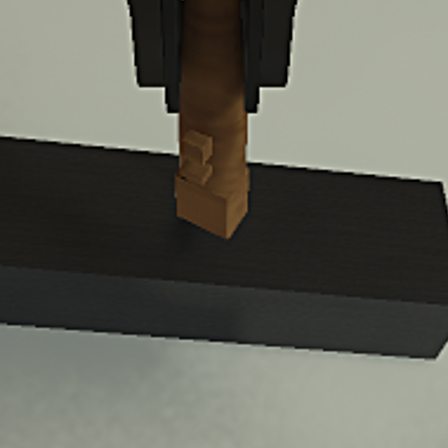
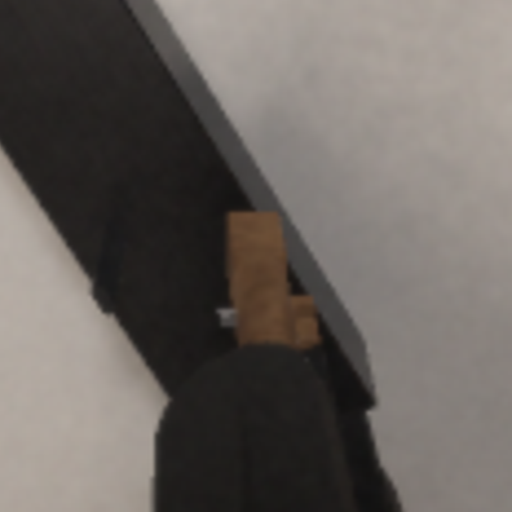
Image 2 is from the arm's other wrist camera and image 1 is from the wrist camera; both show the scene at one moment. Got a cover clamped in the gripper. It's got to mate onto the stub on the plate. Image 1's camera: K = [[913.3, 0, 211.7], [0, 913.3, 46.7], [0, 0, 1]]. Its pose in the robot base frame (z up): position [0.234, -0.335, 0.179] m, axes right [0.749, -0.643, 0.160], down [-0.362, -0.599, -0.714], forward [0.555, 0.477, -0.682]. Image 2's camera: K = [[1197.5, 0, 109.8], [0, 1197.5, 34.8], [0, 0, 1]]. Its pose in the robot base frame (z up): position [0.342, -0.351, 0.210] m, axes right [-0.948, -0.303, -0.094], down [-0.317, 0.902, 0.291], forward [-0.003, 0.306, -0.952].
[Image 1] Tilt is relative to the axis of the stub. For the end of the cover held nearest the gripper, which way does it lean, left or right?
left
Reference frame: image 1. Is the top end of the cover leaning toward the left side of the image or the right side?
Left side
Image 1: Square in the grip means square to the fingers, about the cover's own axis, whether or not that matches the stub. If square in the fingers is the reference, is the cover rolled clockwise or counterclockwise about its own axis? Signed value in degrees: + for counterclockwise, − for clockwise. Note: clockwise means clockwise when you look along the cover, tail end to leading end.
-30
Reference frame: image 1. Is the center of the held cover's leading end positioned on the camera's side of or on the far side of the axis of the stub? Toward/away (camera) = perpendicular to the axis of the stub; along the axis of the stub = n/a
Camera's side
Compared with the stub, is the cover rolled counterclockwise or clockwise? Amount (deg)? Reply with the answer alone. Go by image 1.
Clockwise, 30°
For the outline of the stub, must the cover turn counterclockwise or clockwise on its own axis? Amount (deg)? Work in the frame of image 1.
Counterclockwise, 30°
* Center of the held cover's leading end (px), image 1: [212, 213]
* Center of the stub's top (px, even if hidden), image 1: [211, 116]
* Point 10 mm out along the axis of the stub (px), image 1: [219, 81]
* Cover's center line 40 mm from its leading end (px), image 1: [212, 45]
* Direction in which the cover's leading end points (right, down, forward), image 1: [0.00, 0.73, 0.68]
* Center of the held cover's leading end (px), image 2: [252, 239]
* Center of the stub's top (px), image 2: [102, 300]
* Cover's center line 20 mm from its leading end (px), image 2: [265, 328]
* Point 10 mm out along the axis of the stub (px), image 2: [95, 334]
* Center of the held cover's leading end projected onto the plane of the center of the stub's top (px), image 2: [252, 228]
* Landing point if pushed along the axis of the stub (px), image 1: [208, 226]
